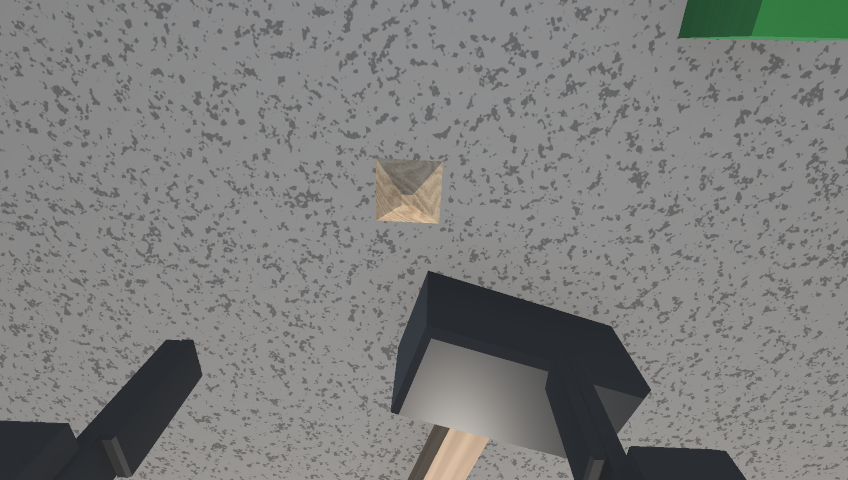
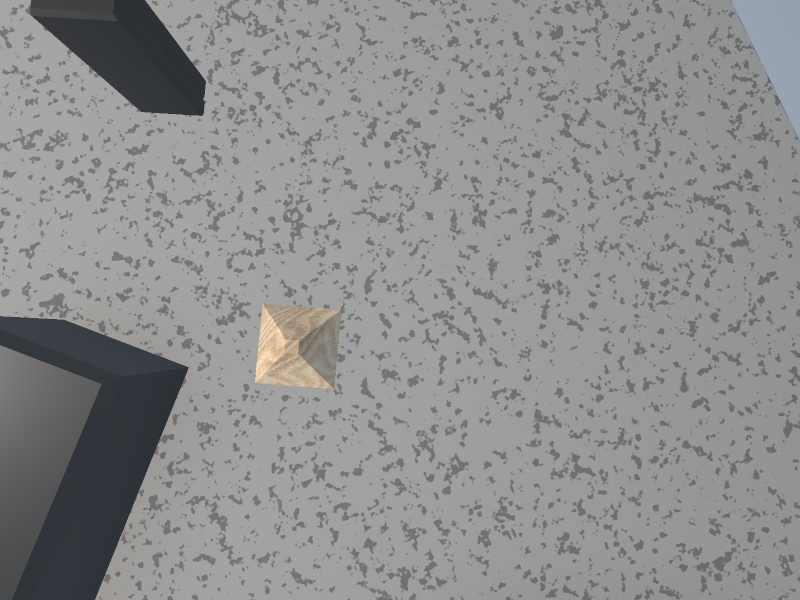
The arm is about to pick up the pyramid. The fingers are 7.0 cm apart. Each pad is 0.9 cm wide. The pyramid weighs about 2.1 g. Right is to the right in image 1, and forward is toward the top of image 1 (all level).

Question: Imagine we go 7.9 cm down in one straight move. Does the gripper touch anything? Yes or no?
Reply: No
